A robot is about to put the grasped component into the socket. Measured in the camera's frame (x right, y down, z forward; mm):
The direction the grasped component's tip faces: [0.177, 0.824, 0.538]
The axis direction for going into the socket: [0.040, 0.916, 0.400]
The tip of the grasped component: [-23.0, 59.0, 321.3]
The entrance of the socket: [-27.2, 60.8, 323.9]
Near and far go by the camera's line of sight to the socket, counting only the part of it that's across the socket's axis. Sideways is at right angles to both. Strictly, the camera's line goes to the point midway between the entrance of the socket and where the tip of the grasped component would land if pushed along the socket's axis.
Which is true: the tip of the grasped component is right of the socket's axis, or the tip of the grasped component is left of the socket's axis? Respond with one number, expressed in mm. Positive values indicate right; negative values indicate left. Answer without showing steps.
4.1

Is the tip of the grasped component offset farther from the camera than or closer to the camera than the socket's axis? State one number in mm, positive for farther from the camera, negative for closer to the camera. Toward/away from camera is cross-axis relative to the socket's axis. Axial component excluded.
-2.1

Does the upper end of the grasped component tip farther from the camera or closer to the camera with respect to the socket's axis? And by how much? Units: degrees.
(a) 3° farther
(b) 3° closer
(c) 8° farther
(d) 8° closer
d

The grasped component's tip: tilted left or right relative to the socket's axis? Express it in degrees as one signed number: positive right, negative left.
9
